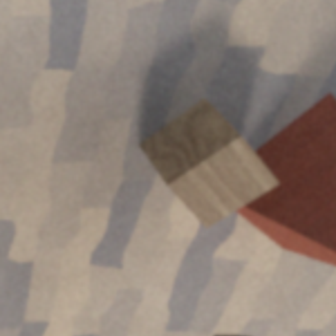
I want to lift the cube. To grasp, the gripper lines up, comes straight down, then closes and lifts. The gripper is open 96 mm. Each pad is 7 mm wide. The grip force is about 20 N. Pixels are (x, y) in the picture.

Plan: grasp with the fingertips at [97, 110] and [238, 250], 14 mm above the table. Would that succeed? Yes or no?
Yes
